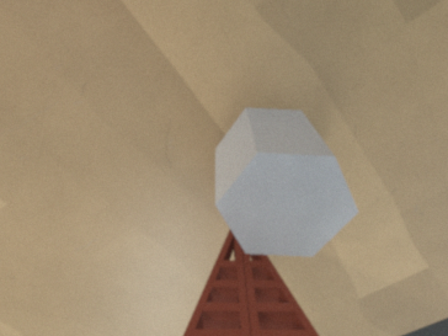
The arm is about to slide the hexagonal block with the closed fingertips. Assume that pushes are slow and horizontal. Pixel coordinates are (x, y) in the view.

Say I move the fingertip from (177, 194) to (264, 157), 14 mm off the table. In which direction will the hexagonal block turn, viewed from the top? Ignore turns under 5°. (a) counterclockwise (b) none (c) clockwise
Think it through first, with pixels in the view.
In the view, it goes mostly right.
The center of mass is at (276, 175). Projected to the push's height, it's at (274, 169).
The push's line passes above the center of mass.
Pushing right, above the center of mass, turns it clockwise.
Answer: c
